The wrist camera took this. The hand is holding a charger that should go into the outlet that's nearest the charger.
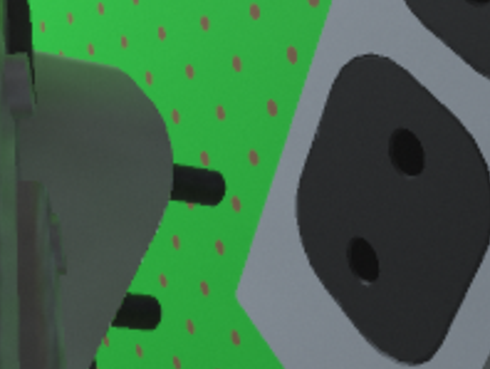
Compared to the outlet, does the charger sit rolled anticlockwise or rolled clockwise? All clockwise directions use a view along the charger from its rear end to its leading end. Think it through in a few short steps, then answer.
Across its leading end, its midline runs from [147, 326] to [224, 174]
Matched to the outlet, that would run from [142, 317] to [230, 182]
So it's rolled about 7° anticlockwise
=> Anticlockwise
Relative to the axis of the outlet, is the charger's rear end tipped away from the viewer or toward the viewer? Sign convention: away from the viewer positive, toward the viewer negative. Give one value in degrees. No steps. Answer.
-11
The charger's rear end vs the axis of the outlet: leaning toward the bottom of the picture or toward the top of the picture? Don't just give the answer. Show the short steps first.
Leading end at [184, 252]
10 mm back along its center line: [116, 243]
If it were straight, that would be at [111, 265]
The difference has a component of 21.3 px toward the top of the picture
At about 8.59 px/mm, that's 21.3 / 8.59 = 2.5 mm
Its rear end leans asin(2.5 / 10) = 14° that way, so its leading end points toward the bottom of the picture
=> Up
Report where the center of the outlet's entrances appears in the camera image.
[383, 209]
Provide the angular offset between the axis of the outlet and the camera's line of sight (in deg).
53
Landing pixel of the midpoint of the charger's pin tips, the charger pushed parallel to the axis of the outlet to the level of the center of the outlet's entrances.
[382, 216]
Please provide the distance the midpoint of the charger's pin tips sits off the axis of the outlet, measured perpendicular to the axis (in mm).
1.0
